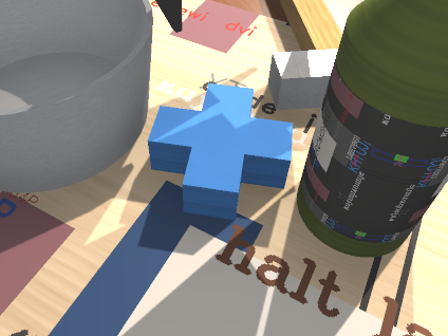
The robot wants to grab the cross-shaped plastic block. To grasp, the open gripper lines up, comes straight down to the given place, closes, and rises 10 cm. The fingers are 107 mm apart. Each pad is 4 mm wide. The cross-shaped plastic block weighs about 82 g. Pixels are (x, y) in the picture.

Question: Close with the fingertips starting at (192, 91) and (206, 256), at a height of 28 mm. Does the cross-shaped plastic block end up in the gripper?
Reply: No.
